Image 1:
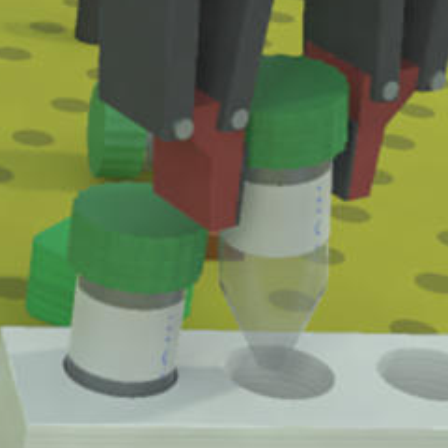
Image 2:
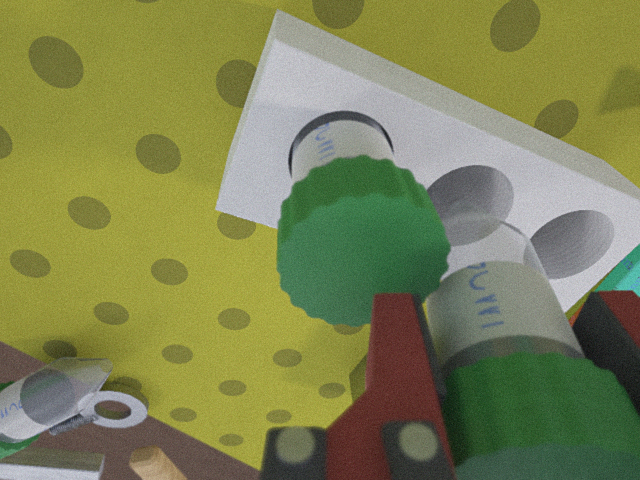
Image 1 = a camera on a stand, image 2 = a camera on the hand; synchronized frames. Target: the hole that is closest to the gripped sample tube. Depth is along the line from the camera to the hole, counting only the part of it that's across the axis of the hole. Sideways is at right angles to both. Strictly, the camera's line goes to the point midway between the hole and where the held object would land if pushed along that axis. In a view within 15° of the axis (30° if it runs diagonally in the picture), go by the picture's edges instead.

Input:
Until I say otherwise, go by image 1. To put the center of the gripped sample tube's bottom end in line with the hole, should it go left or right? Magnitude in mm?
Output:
2.3 mm right

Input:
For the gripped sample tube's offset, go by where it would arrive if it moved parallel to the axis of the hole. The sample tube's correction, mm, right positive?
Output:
2.3 mm

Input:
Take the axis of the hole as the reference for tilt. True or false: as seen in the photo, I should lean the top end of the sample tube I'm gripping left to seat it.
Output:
False

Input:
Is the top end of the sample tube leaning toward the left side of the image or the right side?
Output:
Left side

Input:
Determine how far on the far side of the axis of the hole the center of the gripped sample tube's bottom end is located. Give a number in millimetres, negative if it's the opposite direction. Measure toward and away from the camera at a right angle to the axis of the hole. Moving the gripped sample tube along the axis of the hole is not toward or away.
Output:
-0.6

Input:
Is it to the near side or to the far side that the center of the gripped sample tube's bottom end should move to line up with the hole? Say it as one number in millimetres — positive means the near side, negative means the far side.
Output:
-0.6

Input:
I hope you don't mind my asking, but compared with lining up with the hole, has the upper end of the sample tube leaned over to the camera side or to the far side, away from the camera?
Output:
Camera side

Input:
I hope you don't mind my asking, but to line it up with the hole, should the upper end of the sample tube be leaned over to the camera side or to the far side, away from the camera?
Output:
Far side

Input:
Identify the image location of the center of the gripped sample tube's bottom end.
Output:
(270, 363)

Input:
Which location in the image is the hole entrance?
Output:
(278, 371)

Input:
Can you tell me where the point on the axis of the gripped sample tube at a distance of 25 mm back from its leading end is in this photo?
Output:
(273, 275)

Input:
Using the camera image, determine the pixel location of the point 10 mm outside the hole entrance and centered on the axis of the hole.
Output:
(284, 335)

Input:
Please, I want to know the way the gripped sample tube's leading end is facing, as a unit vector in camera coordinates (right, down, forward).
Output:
[-0.01, 0.89, 0.45]

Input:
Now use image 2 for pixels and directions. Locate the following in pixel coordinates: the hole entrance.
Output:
(465, 208)

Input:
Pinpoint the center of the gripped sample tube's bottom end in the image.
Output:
(461, 209)

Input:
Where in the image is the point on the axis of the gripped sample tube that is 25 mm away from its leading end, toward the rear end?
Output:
(477, 267)

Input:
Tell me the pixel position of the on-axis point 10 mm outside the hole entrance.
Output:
(476, 228)

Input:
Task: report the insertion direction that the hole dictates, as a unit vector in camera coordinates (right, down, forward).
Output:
[-0.06, -0.61, 0.79]

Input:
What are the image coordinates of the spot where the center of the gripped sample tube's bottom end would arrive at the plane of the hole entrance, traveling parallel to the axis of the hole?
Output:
(458, 205)

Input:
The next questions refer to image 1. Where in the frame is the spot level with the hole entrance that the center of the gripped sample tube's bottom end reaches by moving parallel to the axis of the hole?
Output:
(269, 371)

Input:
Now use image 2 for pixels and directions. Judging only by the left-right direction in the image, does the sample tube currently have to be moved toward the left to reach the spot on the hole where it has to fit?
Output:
No

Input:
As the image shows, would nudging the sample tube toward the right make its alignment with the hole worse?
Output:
No

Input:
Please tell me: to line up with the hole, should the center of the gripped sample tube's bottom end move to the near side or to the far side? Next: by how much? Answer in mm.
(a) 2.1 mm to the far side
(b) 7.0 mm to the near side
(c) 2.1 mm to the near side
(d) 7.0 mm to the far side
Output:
a

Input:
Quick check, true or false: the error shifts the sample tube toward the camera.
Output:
True
